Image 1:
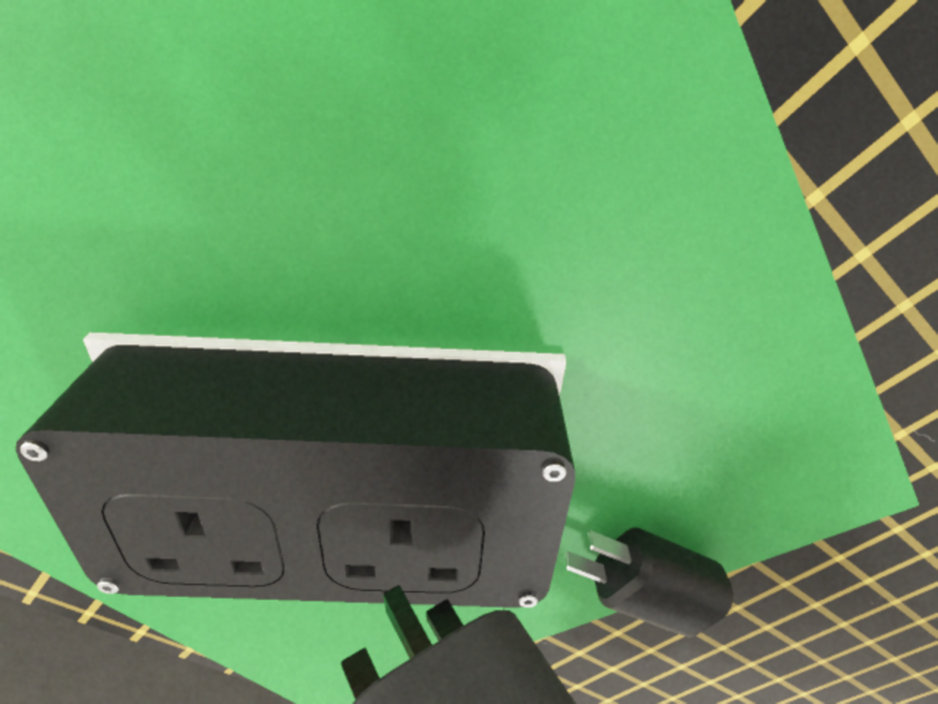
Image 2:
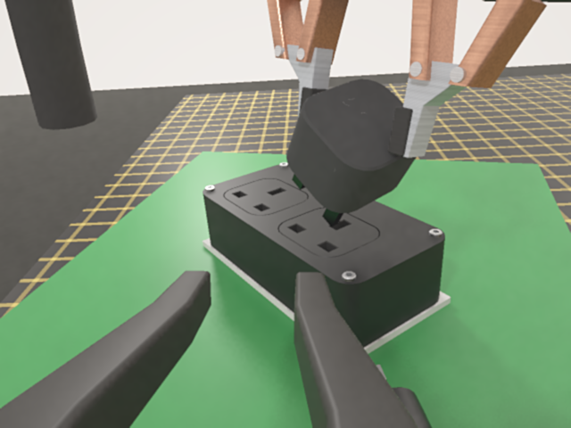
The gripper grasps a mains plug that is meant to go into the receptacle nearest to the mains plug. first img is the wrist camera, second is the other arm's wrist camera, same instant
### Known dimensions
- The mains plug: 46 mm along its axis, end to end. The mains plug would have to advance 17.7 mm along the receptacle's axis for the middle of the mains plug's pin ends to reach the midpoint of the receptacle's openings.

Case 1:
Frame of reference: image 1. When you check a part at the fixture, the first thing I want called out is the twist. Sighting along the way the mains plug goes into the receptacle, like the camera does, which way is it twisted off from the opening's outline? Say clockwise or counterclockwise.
counterclockwise
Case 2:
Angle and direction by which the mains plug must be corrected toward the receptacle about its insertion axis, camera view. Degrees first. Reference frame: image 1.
3° clockwise
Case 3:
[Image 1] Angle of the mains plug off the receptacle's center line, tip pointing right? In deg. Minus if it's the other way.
-33
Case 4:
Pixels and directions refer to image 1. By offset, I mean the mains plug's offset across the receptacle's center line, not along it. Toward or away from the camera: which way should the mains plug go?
Away from the camera
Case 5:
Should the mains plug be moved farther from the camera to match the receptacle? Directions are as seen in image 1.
Yes
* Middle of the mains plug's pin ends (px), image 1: x=393, y=612
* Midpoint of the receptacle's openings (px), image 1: x=401, y=551
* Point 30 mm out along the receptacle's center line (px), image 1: x=387, y=673
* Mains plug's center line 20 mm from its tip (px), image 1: x=436, y=695
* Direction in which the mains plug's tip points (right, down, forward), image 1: [-0.53, -0.55, 0.64]
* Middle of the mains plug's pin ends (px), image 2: x=330, y=193
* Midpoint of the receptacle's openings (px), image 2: x=327, y=230
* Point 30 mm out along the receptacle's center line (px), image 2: x=326, y=169
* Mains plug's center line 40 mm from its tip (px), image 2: x=360, y=131
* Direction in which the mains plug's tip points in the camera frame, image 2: [-0.21, 0.55, 0.80]
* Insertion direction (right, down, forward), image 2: [0.06, 0.89, 0.45]
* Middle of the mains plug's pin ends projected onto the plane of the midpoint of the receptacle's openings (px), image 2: x=331, y=228
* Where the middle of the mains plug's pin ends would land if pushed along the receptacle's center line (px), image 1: x=401, y=546
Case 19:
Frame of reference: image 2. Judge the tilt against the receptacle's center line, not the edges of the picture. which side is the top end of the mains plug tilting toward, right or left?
right
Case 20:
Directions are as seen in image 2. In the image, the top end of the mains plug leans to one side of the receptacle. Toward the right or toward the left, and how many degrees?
Toward the right, 17°
